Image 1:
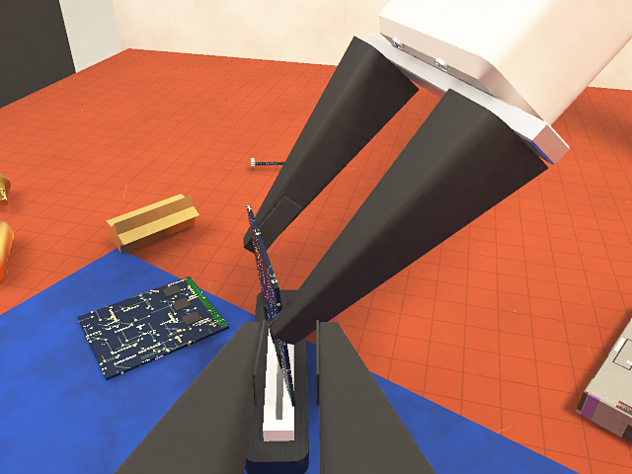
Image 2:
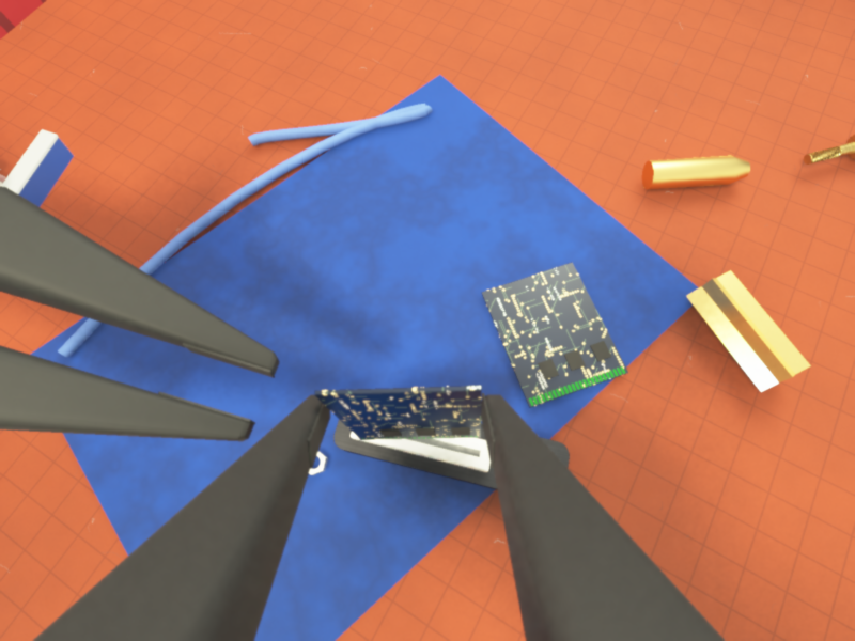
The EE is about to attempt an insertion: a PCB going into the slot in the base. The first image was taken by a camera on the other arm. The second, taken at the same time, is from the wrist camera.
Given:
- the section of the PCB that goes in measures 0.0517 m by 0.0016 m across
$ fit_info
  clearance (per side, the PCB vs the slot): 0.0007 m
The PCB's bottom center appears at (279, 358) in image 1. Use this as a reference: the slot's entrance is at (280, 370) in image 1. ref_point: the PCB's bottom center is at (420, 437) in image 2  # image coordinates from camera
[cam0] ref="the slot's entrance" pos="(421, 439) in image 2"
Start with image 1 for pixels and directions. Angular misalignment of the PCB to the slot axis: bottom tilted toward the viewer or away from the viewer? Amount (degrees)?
3.7 degrees away
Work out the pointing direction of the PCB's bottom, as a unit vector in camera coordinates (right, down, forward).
[0.06, 0.79, 0.61]
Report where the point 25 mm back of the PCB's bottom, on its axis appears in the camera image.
(273, 318)
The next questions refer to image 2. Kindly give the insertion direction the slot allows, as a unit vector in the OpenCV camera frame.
[0.05, 0.36, 0.93]
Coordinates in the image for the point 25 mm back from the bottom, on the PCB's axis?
(412, 422)
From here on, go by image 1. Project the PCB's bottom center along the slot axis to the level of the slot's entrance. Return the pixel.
(280, 370)
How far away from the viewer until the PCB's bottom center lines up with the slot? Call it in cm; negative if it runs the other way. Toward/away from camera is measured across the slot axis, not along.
0.00
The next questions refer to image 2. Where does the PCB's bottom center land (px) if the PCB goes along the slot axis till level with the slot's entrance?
(421, 439)
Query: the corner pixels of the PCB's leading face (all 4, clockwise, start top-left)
(362, 436), (479, 434), (479, 437), (362, 440)
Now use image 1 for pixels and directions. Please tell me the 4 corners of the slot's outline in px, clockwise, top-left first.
(278, 328), (284, 328), (282, 419), (275, 420)
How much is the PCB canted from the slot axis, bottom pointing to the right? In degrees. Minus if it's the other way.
+4.6
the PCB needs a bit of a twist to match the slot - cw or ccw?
cw
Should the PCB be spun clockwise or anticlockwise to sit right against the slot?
clockwise
